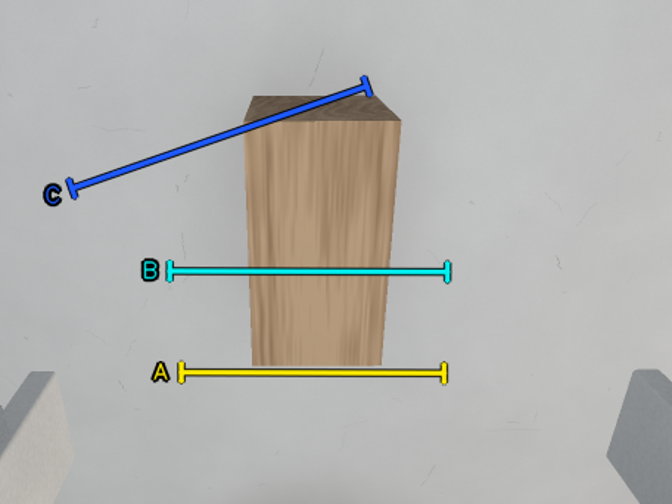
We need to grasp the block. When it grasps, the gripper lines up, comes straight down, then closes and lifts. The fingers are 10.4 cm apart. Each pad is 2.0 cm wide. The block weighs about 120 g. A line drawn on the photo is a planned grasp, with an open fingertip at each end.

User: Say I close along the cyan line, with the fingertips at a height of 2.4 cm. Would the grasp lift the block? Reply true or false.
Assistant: true
